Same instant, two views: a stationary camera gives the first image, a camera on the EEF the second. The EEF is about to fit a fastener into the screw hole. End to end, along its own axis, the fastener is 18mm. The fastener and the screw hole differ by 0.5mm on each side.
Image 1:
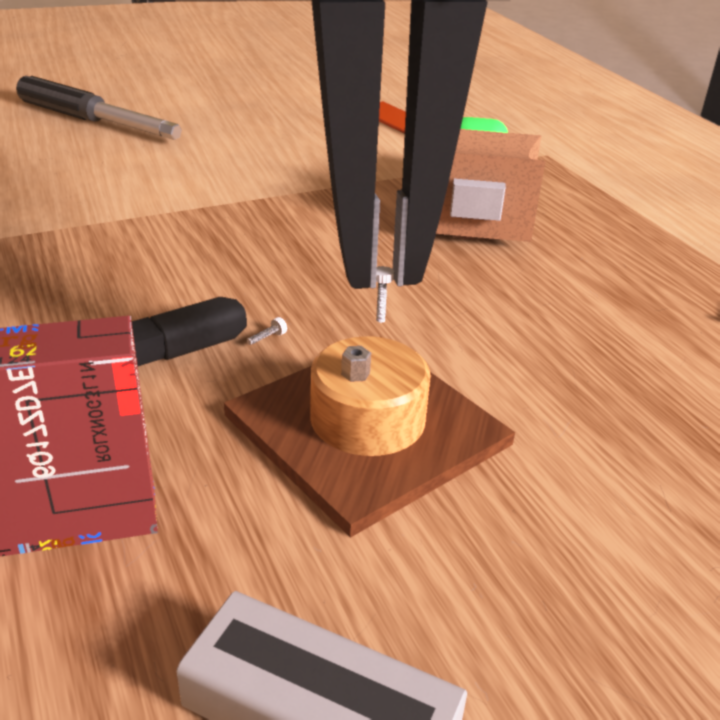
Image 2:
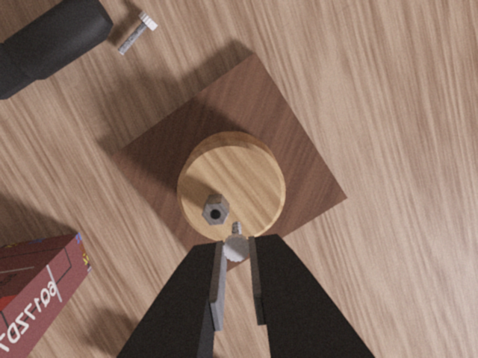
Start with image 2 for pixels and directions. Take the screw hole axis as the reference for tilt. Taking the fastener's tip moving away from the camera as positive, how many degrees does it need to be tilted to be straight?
-4°
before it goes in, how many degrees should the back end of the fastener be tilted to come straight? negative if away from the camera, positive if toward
-4°
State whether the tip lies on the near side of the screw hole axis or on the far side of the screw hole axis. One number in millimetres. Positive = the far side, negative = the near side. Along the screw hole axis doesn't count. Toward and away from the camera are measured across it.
-2
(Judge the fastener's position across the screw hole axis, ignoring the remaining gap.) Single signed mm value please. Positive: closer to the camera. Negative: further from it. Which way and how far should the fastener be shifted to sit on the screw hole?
-2
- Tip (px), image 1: (380, 320)
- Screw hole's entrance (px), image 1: (356, 352)
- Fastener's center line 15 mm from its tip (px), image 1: (382, 278)
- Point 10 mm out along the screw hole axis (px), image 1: (357, 327)
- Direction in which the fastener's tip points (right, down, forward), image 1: [-0.03, 0.85, 0.53]
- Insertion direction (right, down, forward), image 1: [-0.04, 0.81, 0.58]
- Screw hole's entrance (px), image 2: (215, 214)
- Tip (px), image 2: (236, 225)
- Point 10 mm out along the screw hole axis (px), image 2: (213, 226)
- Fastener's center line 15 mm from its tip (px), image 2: (236, 245)
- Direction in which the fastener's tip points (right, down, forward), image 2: [-0.01, -0.23, 0.97]
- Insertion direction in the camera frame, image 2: [-0.01, -0.29, 0.96]
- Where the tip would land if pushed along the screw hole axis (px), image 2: (236, 211)
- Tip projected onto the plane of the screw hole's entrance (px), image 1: (378, 350)
